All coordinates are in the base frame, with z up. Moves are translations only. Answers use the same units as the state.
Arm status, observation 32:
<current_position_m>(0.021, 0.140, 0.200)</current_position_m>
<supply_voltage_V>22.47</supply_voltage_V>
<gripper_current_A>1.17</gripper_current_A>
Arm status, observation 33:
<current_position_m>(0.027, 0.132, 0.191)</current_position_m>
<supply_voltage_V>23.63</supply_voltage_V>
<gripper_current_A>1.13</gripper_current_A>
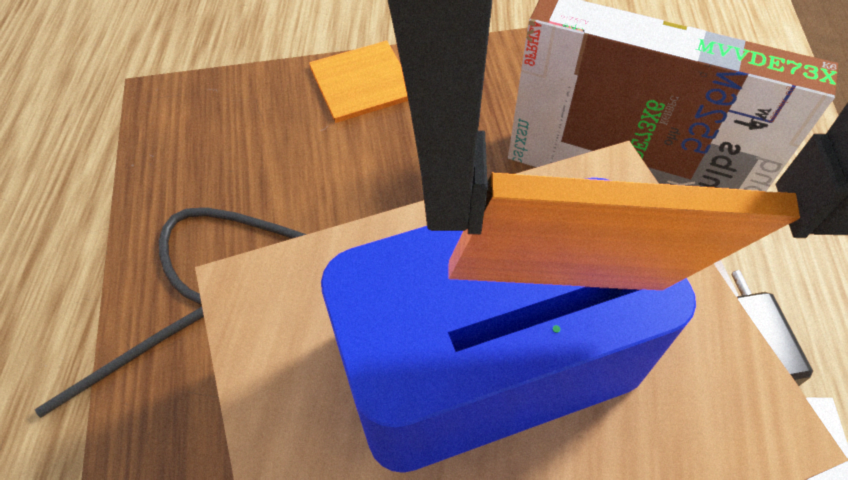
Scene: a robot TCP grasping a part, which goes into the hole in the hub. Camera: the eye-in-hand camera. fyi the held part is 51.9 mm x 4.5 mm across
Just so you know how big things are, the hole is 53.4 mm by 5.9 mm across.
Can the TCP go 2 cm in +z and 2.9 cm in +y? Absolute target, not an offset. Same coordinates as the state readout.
(0.027, 0.161, 0.211)

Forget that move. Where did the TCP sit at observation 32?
(0.021, 0.140, 0.200)

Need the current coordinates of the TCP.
(0.027, 0.132, 0.191)

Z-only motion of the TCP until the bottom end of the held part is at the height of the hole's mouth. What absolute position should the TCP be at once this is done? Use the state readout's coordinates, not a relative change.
(0.027, 0.132, 0.173)
